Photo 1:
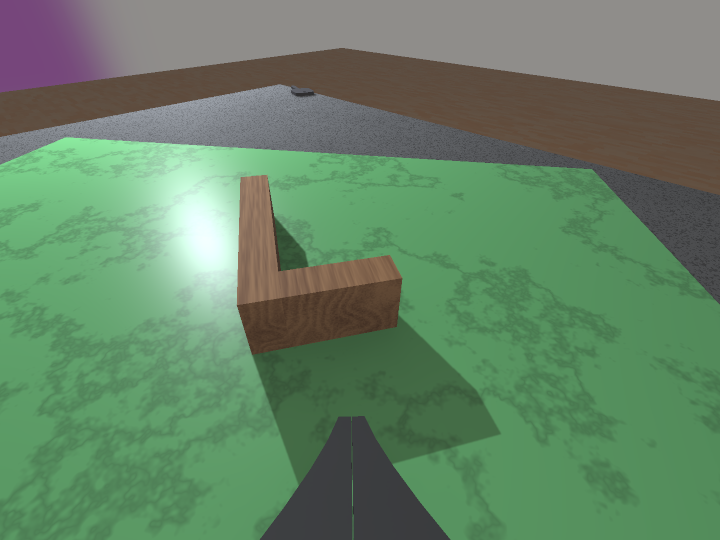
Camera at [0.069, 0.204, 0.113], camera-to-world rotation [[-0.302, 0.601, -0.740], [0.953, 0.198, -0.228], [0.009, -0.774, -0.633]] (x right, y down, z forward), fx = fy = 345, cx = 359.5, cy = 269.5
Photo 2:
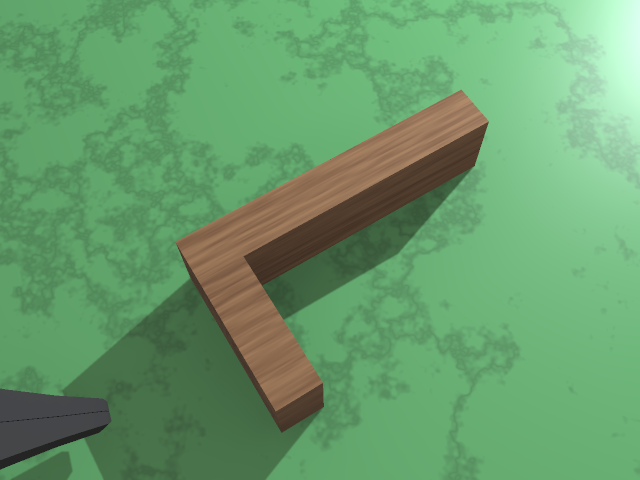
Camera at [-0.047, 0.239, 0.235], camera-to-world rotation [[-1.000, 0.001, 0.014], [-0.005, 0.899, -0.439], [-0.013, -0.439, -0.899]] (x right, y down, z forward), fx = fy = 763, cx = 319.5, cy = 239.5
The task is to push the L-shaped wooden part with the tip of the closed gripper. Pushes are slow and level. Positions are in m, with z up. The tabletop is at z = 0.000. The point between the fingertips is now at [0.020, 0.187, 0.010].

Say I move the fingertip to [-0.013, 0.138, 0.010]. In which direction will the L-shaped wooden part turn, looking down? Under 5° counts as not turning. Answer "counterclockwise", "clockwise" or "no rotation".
clockwise
